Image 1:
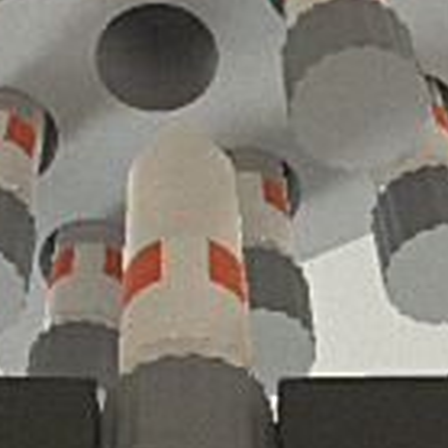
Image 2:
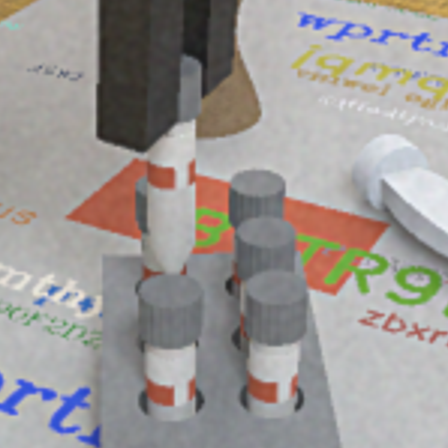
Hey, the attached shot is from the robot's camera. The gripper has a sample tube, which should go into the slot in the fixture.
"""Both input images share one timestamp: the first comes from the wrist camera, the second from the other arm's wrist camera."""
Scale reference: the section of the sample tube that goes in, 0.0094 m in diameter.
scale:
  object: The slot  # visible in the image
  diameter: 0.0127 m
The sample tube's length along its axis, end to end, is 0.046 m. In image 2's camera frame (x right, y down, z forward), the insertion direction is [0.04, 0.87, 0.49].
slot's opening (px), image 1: [156, 59]
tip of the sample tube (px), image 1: [181, 132]
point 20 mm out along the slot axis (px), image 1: [151, 167]
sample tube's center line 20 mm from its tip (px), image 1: [183, 264]
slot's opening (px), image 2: [167, 341]
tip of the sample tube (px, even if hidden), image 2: [172, 277]
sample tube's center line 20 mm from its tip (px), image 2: [171, 190]
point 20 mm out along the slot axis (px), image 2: [167, 259]
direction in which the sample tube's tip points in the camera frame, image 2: [0.04, 0.88, 0.47]
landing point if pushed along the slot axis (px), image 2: [172, 334]
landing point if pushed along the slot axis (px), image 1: [181, 58]
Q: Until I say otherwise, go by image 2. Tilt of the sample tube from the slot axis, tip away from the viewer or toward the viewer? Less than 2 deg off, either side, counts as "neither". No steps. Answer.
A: neither
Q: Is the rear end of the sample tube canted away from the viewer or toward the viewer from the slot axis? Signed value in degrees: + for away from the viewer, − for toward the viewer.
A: 1
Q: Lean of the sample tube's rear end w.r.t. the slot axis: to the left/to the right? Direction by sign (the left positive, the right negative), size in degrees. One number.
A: 0
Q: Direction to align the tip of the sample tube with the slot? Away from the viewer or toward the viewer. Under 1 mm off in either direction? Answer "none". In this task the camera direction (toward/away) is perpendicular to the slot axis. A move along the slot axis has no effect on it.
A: toward
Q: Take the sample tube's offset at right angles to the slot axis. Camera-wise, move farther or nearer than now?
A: Nearer
